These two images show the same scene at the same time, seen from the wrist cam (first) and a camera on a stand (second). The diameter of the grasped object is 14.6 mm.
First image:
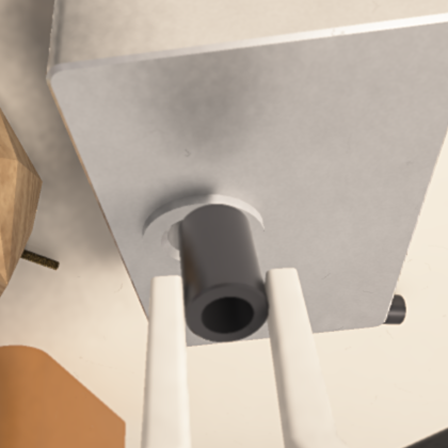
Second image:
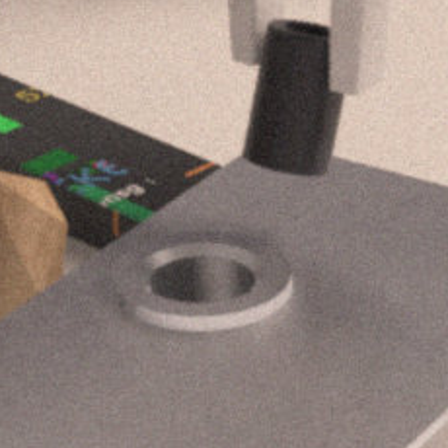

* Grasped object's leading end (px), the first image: (214, 233)
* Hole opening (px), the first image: (203, 240)
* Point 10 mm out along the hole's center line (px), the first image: (206, 277)
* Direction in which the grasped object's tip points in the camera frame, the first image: [-0.09, -0.65, 0.75]
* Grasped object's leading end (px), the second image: (285, 162)
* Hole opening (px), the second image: (201, 272)
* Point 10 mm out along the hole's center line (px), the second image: (200, 216)
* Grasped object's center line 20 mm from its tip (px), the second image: (309, 45)
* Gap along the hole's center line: 12.1 mm
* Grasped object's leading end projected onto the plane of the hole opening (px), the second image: (286, 228)
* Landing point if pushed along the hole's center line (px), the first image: (210, 186)
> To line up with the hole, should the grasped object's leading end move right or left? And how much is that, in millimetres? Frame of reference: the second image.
Left, 13.9 mm
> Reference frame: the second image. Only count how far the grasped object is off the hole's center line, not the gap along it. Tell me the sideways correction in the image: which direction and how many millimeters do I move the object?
Left, 13.9 mm
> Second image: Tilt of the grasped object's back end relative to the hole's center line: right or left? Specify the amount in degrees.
Right, 12°
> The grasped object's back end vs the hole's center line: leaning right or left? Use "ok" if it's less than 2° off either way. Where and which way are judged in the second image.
Right
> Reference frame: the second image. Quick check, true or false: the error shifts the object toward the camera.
False
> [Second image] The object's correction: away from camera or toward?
Toward the camera.
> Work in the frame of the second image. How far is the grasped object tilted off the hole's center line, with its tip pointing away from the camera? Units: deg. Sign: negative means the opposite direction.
-12
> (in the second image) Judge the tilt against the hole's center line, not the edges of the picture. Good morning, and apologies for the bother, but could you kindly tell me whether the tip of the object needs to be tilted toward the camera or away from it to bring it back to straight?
Away
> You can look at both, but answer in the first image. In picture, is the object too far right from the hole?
Yes
